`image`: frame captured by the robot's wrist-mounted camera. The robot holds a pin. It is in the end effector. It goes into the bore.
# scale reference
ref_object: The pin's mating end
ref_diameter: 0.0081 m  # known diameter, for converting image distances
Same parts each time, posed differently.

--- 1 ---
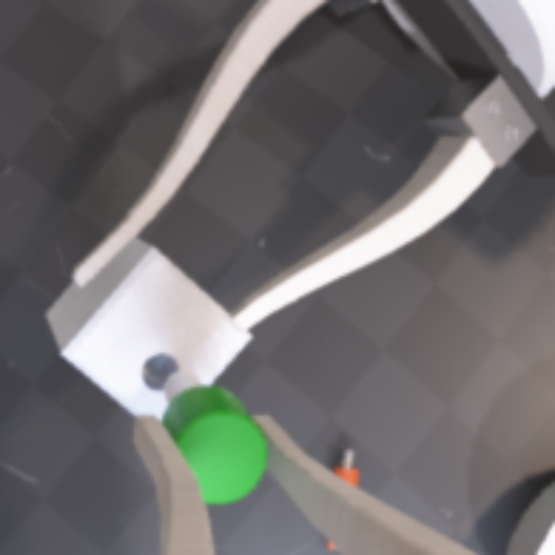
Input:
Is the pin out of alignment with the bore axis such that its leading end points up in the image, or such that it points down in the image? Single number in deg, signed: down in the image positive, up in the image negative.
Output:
-2
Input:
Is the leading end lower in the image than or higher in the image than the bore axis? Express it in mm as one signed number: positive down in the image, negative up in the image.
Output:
0.9
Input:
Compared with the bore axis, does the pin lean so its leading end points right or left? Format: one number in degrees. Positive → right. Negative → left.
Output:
3
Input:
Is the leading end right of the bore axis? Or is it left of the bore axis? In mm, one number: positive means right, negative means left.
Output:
2.7
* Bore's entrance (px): (160, 372)
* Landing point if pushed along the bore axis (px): (172, 377)

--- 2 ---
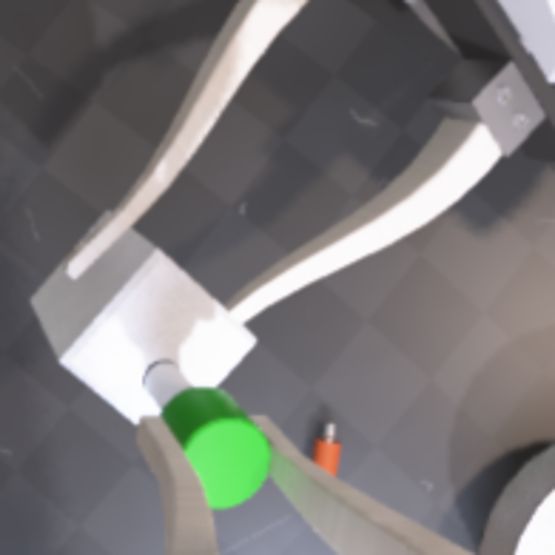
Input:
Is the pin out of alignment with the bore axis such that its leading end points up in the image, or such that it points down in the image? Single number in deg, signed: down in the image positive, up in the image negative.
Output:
0
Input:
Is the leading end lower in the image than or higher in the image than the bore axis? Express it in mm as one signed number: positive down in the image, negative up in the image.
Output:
0.0
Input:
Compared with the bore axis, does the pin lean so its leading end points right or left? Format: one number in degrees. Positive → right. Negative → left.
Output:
0
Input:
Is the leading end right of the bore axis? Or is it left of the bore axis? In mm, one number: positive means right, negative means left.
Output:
0.0
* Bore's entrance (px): (162, 379)
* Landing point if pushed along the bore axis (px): (162, 379)

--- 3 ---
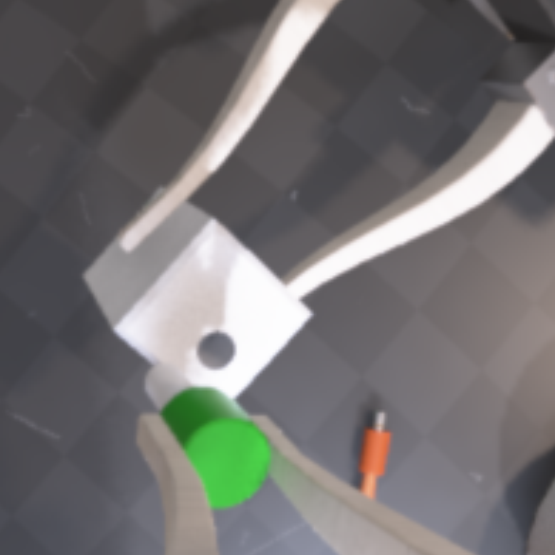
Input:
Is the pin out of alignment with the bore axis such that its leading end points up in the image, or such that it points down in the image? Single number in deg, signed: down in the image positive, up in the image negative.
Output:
0
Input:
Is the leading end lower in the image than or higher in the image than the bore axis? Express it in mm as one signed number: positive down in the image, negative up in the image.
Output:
6.7
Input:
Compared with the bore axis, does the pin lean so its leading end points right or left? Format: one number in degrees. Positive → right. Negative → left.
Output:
-3
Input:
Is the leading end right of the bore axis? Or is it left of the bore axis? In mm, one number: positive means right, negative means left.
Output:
-10.4
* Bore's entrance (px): (216, 350)
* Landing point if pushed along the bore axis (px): (163, 381)
